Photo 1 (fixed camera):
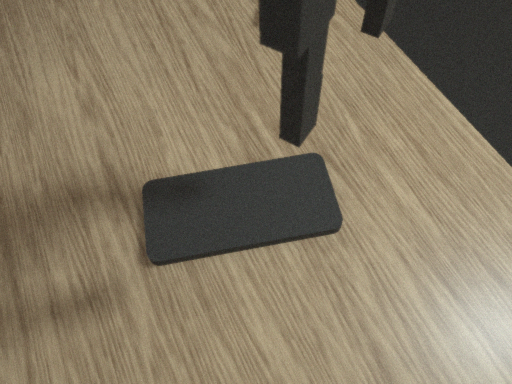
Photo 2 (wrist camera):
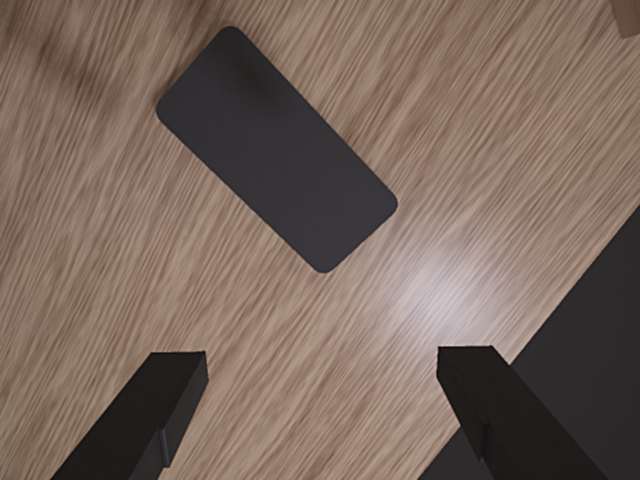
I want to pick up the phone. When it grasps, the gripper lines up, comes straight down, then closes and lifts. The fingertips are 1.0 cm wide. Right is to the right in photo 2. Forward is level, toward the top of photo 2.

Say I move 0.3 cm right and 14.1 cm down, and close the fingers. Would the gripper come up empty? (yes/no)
yes

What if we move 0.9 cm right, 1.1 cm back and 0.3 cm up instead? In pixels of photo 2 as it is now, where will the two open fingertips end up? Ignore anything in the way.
[239, 406] and [468, 402]

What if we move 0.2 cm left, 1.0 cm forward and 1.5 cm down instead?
[211, 309] and [416, 305]

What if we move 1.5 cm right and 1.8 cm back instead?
[265, 421] and [484, 417]

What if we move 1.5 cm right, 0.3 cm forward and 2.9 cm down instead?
[271, 312] and [453, 308]

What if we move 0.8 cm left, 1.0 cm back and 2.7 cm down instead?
[209, 348] and [389, 344]

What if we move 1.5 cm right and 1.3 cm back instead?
[261, 405] and [483, 400]

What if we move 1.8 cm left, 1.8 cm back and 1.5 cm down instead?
[168, 387] and [362, 383]
